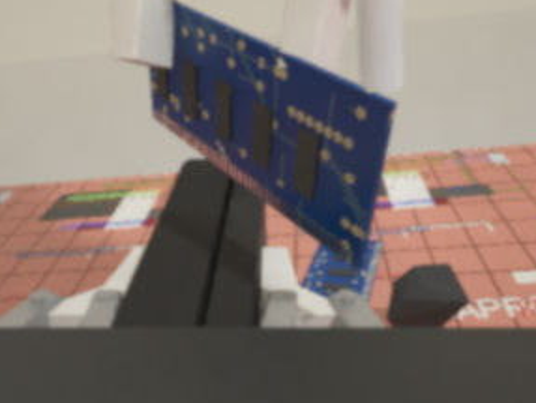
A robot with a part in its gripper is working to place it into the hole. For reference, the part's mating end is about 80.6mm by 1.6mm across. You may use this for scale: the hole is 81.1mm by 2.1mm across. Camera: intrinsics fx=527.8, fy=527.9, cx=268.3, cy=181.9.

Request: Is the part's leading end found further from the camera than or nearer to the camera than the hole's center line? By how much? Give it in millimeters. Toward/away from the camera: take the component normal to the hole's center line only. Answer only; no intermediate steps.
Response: 1.2 mm nearer
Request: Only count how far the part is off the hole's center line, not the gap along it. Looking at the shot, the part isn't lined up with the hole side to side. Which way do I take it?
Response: Left
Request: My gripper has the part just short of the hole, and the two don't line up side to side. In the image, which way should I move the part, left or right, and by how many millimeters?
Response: Left, 5.4 mm
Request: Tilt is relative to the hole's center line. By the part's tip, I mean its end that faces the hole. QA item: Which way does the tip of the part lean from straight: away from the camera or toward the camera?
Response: The tip leans 8.2° away from the camera.
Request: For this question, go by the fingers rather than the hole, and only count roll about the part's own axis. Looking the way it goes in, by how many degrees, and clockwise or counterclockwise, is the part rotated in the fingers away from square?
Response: It's rotated 23.5° clockwise away from square.
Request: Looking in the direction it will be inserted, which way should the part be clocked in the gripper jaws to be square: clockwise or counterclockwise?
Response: Counterclockwise
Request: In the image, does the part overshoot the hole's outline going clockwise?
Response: No.
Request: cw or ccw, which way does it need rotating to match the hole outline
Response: cw
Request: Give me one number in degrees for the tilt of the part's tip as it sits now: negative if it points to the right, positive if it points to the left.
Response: +2.8°
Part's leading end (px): x=238, y=179
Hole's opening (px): x=219, y=236
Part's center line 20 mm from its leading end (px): x=240, y=106
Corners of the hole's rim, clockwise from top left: x=230, y=173, x=236, y=173, x=201, y=342, x=190, y=342
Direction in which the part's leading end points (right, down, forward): [-0.06, 0.83, 0.56]
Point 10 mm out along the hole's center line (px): x=217, y=202
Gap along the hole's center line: 16.8 mm
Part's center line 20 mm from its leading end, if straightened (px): x=235, y=101
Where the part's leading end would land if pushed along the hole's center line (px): x=240, y=237
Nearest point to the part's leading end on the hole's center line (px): x=216, y=178
